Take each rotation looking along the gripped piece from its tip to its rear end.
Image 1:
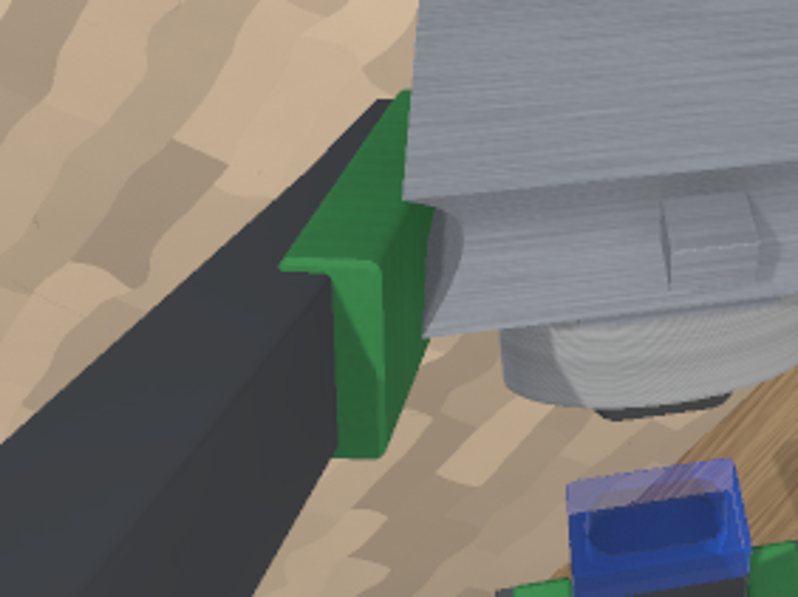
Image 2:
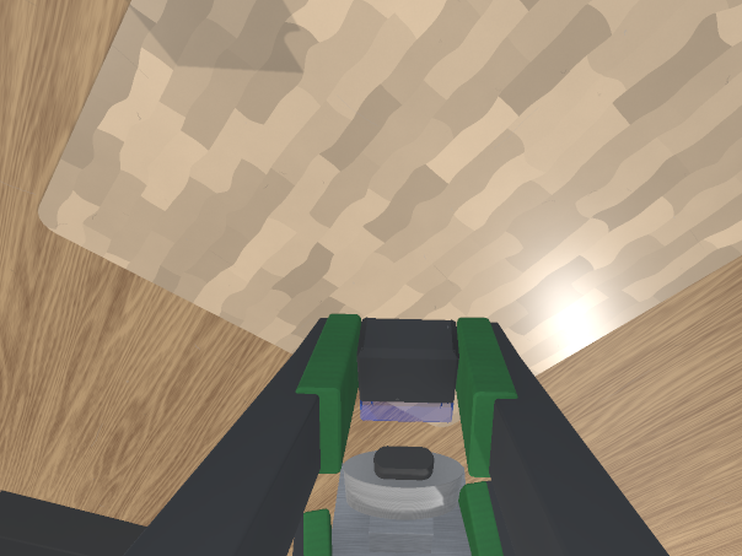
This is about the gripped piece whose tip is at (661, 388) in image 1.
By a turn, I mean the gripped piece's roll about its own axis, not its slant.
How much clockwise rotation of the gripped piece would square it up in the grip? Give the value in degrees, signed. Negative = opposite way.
-11
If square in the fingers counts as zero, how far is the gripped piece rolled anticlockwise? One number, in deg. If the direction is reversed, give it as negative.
-11
